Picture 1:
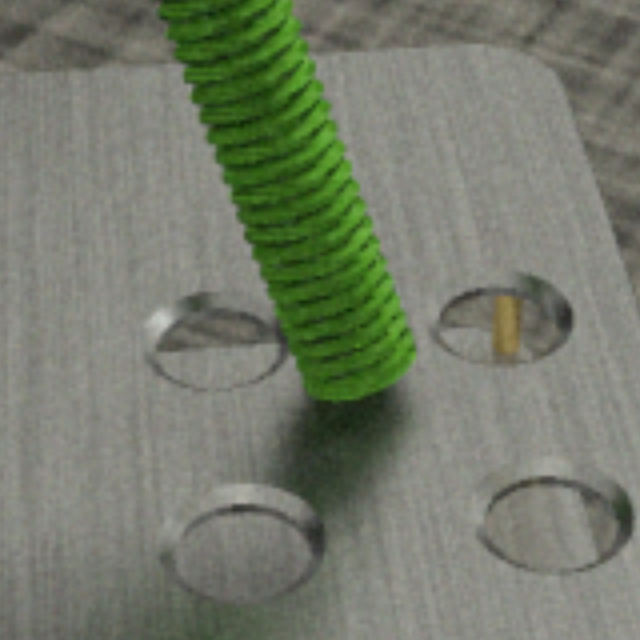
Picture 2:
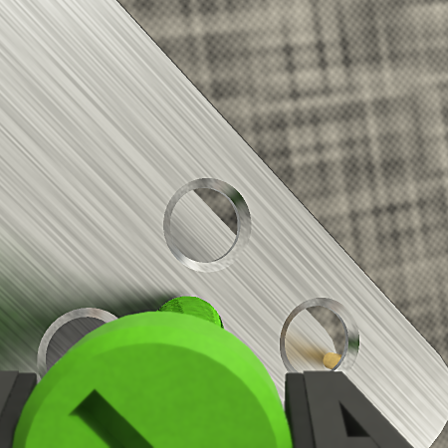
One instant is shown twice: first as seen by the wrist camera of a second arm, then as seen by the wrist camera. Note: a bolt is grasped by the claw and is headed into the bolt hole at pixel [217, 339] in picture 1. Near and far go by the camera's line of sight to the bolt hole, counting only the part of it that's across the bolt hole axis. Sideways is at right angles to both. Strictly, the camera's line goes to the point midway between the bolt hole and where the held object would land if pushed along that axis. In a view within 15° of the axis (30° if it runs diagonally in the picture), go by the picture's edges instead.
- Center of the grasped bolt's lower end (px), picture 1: (361, 369)
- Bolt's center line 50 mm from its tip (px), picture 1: (230, 23)
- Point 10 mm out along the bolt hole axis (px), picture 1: (214, 281)
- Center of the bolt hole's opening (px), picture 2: (86, 357)
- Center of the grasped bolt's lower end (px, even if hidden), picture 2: (187, 332)
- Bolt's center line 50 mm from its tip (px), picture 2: (174, 379)
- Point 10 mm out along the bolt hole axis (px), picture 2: (98, 364)
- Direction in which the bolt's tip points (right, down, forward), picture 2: [0.00, -0.02, 1.00]
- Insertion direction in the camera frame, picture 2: [-0.37, 0.02, 0.93]
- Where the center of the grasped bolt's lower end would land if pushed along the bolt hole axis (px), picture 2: (182, 330)
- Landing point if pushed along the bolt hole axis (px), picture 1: (361, 385)
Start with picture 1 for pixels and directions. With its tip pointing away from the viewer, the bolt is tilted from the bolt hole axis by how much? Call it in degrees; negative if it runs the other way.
-13
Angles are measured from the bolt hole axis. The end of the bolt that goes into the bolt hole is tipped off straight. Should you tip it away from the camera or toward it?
away
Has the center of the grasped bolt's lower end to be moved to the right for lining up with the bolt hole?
No
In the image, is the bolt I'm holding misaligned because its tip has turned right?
Yes
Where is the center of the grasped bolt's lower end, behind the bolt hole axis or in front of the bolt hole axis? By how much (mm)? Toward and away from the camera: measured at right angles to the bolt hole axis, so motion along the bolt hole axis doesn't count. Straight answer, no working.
In front, 10.2 mm
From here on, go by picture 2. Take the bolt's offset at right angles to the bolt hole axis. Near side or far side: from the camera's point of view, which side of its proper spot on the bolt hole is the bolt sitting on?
Far side
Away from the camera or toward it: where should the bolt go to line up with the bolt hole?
Toward it
